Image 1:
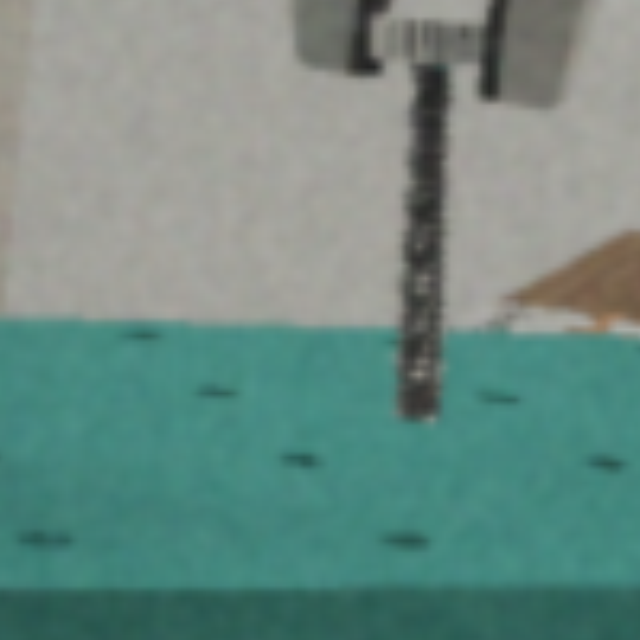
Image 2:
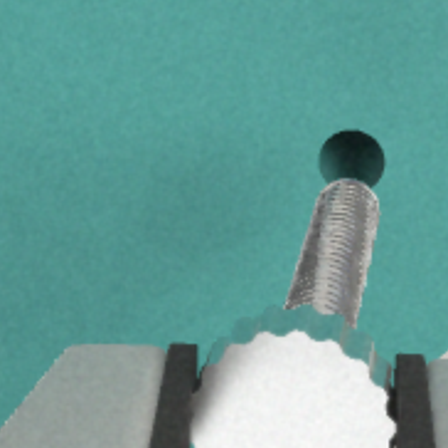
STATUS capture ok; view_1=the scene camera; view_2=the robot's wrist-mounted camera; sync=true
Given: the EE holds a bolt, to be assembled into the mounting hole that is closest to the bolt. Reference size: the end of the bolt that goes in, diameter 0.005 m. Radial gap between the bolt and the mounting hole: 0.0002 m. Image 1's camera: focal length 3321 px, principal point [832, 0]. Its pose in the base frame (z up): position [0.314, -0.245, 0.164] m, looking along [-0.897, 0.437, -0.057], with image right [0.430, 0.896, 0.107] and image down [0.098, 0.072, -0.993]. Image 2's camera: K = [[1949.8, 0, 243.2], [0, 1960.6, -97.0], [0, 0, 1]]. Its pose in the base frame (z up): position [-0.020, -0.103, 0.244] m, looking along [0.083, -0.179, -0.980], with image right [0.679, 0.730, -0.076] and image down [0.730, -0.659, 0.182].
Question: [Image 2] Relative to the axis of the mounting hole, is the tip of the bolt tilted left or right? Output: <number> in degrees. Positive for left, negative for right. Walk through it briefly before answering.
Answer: Tip at [348, 208]
30 mm back along its center line: [306, 369]
If it were straight, that would be at [336, 373]
The difference has a component of 31.0 px left
At about 16.39 px/mm, that's 31.0 / 16.39 = 1.9 mm
Its back end leans asin(1.9 / 30) = 4° that way, so its tip points right
Answer: -4

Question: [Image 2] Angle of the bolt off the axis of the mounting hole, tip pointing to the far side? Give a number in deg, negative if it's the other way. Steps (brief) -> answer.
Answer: Tip at [348, 208]
30 mm back along its center line: [306, 369]
If it were straight, that would be at [336, 373]
The difference has a component of 0.7 px to the near side
At about 15.44 px/mm, that's 0.7 / 15.44 = 0.0 mm
Its back end leans asin(0.0 / 30) = 0° that way
Answer: 0
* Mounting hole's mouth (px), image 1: [404, 540]
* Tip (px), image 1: [417, 418]
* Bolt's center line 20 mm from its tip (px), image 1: [426, 210]
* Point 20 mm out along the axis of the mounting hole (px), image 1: [425, 334]
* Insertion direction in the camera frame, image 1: [-0.11, 0.99, 0.06]
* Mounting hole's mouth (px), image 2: [351, 161]
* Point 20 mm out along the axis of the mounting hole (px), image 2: [345, 248]
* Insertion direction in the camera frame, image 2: [0.08, -0.18, 0.98]
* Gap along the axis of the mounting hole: 11.9 mm
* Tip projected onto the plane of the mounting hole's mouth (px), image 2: [351, 159]
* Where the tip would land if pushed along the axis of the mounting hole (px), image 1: [404, 539]

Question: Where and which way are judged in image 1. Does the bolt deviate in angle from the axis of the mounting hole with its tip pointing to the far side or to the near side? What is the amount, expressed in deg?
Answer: 2° to the near side

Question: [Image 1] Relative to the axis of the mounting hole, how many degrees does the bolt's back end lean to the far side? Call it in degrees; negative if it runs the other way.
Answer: 2

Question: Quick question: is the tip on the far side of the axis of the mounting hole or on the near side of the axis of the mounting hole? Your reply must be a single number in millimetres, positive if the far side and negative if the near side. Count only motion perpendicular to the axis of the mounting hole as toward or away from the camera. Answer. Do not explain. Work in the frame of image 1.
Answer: 0.2
